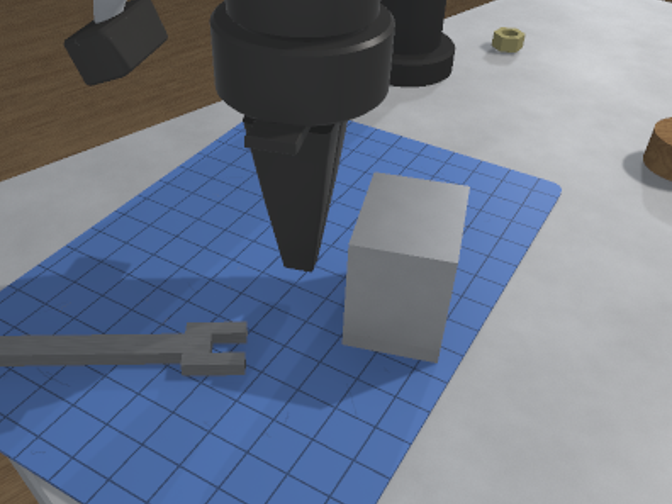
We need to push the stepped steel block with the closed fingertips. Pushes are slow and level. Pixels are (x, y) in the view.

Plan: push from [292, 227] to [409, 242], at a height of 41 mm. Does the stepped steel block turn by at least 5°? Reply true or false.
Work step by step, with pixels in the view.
In the view, it goes mostly right.
The center of mass is at [407, 259]. Projected to the push's height, it's at [410, 241].
The push's line passes through the center of mass.
Pushing right, through the center of mass, slides it with almost no turn.
Answer: false
